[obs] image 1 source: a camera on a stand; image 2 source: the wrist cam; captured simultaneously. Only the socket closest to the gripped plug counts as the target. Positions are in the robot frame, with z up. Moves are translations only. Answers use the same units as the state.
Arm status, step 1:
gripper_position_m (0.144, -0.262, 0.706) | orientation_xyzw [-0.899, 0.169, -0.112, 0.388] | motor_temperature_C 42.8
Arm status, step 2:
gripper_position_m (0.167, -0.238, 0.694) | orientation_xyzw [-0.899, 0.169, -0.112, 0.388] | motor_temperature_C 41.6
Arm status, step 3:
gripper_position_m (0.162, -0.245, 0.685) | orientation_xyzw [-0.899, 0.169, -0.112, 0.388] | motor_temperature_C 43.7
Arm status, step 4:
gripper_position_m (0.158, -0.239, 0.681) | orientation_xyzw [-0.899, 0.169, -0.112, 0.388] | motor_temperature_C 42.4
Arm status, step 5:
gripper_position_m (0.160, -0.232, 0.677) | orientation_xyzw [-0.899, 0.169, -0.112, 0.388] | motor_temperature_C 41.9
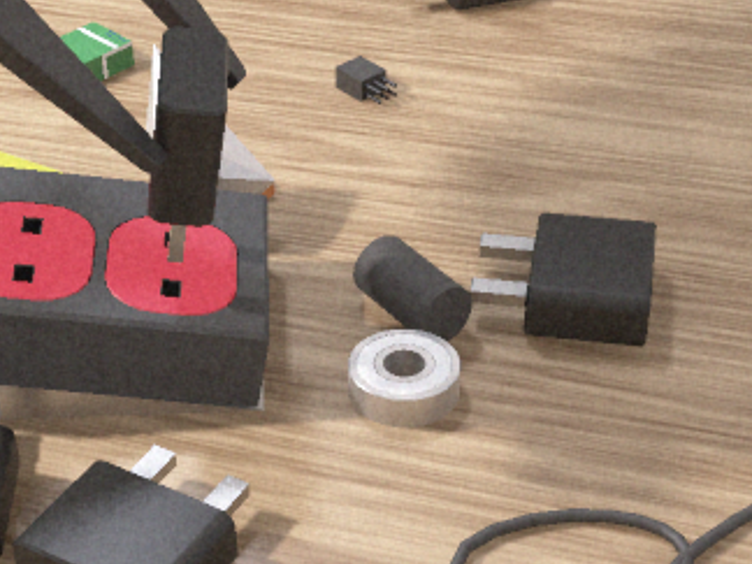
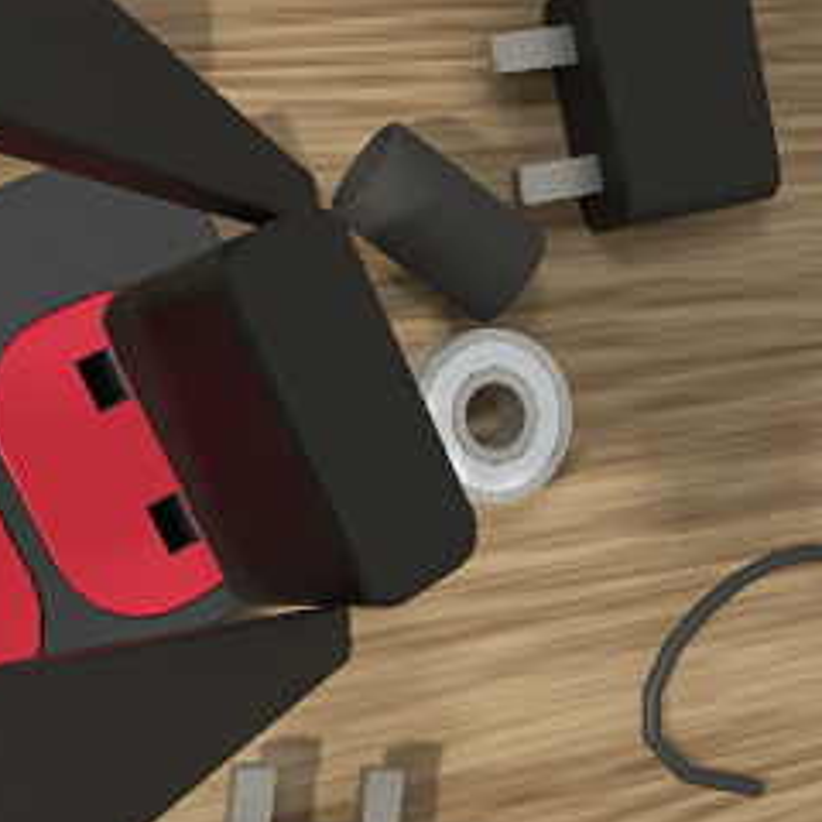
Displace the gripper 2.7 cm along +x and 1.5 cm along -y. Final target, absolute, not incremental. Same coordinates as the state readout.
(0.187, -0.247, 0.677)
